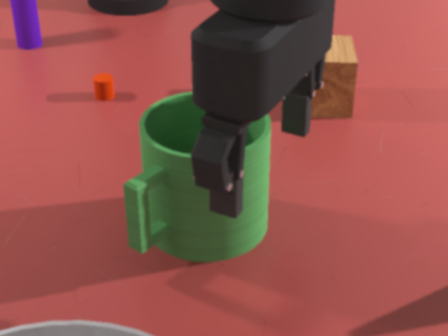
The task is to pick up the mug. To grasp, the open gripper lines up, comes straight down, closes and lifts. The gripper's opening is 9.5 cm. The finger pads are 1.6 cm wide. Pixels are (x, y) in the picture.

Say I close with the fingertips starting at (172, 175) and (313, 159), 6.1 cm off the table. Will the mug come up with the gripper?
No.
